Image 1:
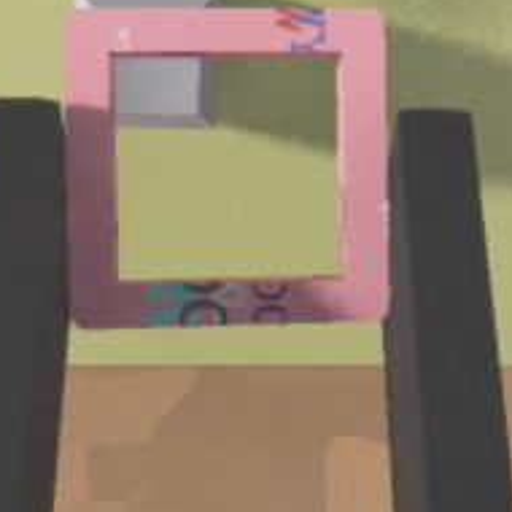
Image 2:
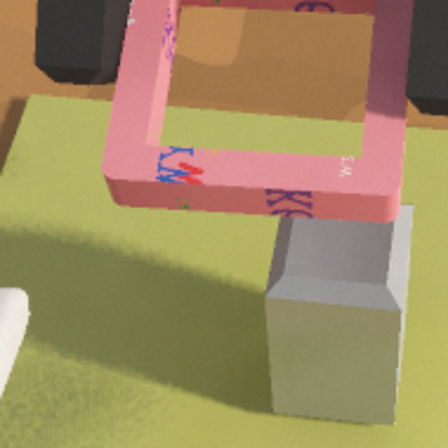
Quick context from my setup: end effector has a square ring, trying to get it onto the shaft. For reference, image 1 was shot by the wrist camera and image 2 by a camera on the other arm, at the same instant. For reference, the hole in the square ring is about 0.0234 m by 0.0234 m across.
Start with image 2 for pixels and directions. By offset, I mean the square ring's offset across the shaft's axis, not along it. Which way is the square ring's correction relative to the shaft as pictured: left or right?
Right

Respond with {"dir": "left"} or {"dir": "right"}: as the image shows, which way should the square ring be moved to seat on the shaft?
{"dir": "right"}
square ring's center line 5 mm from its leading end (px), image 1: (228, 167)
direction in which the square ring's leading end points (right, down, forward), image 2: [0.04, 0.44, 0.90]

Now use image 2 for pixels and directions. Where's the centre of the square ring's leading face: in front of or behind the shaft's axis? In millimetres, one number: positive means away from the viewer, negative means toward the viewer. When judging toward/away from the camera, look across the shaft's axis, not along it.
10.9

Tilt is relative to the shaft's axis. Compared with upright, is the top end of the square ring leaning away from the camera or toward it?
toward

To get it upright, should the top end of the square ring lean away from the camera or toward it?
away
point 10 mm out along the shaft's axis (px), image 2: (341, 184)
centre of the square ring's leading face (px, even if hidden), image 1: (228, 167)
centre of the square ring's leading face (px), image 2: (268, 93)
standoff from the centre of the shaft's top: 13.9 mm
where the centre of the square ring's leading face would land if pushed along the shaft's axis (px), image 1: (229, 144)
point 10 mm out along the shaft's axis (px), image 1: (139, 71)
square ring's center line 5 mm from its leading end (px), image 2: (265, 68)

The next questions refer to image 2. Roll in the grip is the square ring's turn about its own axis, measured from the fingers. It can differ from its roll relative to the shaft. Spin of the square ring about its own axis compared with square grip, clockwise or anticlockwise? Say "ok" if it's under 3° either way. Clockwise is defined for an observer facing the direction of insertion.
ok
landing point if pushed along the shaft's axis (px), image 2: (273, 172)

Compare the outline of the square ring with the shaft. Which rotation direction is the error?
Counterclockwise

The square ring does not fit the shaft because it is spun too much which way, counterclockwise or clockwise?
counterclockwise
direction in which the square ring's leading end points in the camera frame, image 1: [-0.12, -0.03, 0.99]
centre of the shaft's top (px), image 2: (341, 239)
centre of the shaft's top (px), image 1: (145, 61)

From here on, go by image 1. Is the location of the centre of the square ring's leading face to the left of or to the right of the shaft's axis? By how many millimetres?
right, 9.2 mm

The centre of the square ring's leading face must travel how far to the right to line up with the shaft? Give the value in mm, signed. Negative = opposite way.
-9.2
